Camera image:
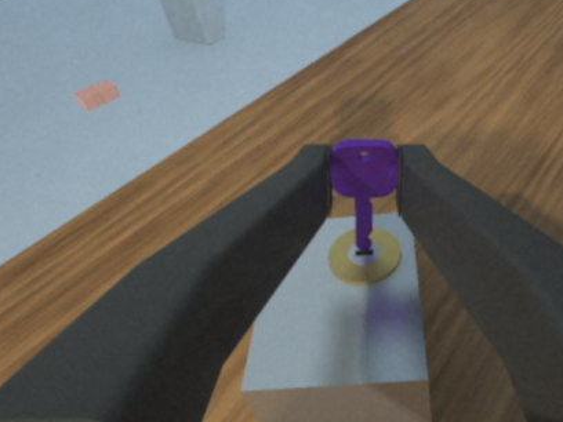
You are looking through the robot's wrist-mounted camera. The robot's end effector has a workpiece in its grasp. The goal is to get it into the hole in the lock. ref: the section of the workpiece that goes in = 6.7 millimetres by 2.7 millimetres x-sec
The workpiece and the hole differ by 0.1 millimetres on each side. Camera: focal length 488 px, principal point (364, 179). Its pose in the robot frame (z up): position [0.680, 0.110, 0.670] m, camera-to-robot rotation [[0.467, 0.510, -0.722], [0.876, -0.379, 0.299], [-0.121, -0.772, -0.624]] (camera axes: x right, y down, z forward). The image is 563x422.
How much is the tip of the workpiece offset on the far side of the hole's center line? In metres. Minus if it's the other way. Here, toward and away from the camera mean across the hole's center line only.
0.0017
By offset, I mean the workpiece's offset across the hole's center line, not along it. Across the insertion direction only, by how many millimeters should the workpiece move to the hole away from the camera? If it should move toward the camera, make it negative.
-1.7 mm
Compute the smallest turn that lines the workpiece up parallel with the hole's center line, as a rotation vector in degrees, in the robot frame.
[6, -4, 0]
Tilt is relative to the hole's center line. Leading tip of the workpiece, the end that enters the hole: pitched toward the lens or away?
Away
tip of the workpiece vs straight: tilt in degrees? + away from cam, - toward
+2°
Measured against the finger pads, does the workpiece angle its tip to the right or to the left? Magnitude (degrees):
0°
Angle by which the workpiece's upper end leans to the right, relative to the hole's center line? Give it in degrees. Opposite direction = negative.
7
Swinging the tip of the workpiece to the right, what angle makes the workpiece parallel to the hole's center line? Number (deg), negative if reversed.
7
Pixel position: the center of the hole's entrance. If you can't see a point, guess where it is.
(364, 252)
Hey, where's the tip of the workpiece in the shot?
(364, 248)
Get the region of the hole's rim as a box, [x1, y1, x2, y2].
[355, 249, 373, 256]
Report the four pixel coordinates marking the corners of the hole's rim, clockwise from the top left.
(355, 250), (372, 249), (373, 254), (355, 256)
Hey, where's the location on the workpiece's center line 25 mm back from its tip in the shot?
(364, 201)
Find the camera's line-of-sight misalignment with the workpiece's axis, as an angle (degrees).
42
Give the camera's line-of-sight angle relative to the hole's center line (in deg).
43
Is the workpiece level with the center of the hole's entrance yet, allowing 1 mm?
Yes
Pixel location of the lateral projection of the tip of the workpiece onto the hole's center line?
(364, 252)
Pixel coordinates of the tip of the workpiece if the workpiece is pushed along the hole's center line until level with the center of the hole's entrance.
(364, 249)
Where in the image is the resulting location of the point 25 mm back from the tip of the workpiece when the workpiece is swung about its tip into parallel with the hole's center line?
(355, 200)
